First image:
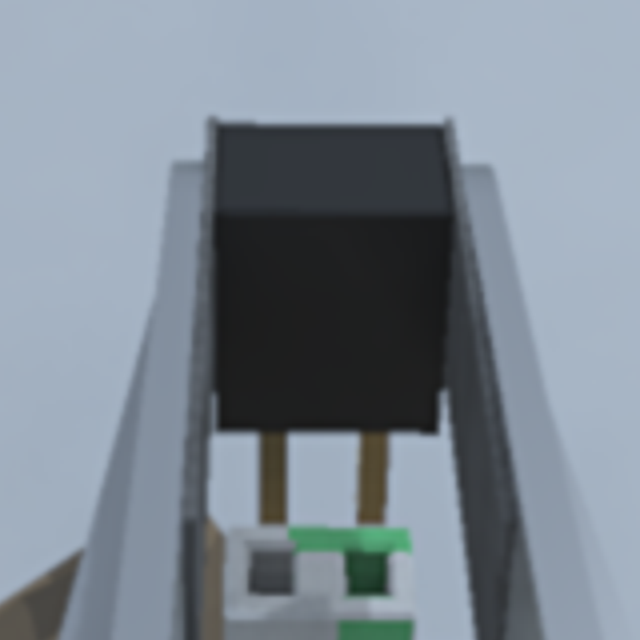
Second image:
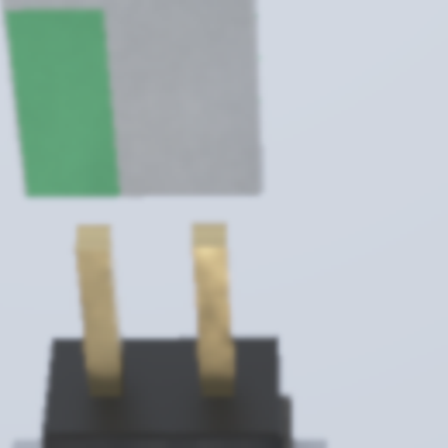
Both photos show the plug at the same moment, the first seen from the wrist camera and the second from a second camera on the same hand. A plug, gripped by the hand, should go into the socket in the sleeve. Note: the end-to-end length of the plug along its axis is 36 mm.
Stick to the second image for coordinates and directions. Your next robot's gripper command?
It's lined up and straight, so push it straight in.
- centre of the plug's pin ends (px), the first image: (321, 511)
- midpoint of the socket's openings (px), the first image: (319, 568)
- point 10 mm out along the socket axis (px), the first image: (322, 483)
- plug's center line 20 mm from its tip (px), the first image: (326, 328)
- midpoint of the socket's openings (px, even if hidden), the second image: (144, 159)
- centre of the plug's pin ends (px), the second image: (150, 235)
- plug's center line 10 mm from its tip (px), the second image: (159, 341)
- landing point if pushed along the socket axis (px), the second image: (144, 159)
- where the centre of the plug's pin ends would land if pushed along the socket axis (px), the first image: (319, 568)
